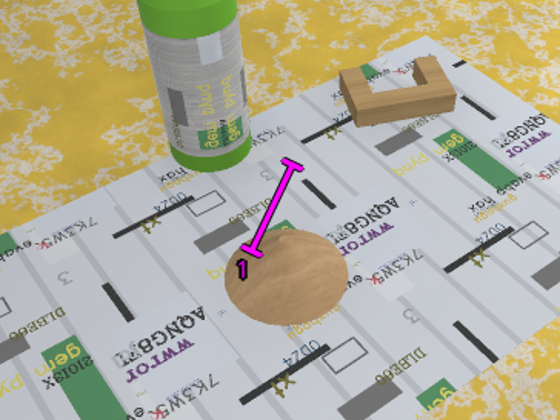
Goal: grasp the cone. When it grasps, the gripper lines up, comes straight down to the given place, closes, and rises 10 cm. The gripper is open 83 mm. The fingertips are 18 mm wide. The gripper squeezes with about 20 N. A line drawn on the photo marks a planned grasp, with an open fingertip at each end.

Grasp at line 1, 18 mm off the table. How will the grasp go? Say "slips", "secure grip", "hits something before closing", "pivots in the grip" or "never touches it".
hits something before closing
